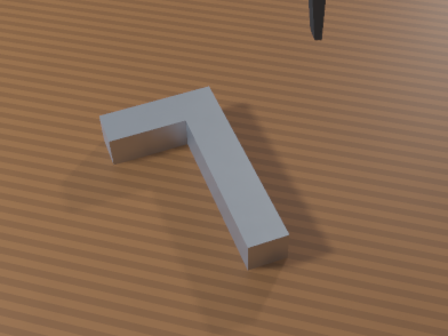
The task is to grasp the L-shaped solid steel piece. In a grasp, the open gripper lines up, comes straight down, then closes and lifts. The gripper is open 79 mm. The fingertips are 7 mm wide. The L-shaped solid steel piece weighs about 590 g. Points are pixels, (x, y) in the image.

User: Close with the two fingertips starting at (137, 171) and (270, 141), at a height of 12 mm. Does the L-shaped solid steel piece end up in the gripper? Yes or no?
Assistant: Yes
